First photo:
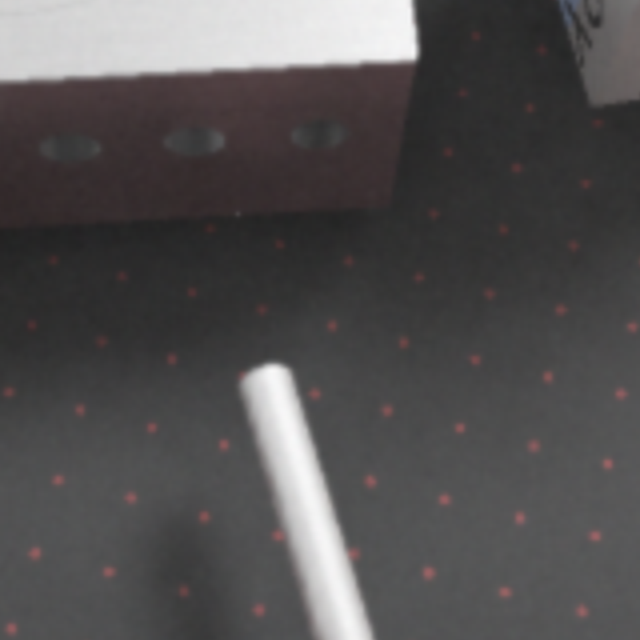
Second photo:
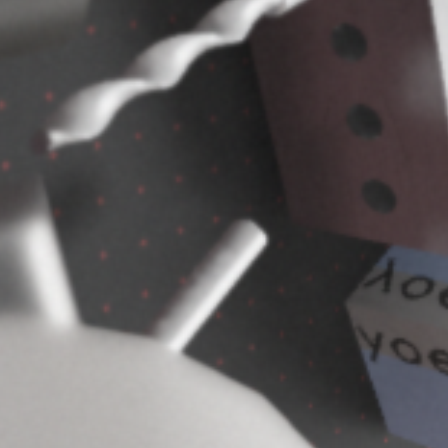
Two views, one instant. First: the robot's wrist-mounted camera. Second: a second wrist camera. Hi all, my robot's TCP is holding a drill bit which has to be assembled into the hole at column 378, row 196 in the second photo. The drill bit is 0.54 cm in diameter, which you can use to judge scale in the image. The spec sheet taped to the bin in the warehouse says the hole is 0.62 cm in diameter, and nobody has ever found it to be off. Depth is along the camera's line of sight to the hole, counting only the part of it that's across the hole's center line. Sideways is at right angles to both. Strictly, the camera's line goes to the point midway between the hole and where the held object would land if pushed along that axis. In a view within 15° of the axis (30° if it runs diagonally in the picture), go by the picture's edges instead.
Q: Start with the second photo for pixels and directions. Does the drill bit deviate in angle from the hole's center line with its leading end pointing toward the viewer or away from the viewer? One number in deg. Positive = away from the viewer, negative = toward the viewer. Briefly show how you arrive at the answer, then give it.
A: If it were straight, the drill bit would be seen about 52° from end-on
It's seen about 60° from end-on
Its tail end leans 60 - 52 = 8° away from the viewer, so its leading end points toward the viewer
Answer: -8
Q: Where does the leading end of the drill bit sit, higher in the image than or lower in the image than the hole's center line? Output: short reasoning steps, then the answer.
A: Leading end at (251, 230), hole at (378, 196)
Gap along the axis ≈ 24.9 mm
Pushed straight in, it lands at (347, 151)
Its miss has a component of 54.7 px toward the top of the picture
Scale that way ≈ 6.52 px/mm
Offset = 54.7 / 6.52 = 8.4 mm
Answer: higher
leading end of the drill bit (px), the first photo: (262, 374)
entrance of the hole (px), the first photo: (320, 134)
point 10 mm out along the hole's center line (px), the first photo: (327, 220)
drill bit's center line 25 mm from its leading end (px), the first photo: (334, 609)
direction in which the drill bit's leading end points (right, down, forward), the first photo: [-0.28, -0.91, 0.31]
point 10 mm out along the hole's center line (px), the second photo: (343, 228)
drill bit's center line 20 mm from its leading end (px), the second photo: (171, 329)
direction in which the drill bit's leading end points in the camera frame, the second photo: [0.65, -0.65, 0.41]
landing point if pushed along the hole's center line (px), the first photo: (249, 156)
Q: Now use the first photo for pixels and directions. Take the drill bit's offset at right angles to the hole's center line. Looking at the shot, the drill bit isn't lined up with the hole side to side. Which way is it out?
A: Left
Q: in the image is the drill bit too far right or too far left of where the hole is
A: too far left
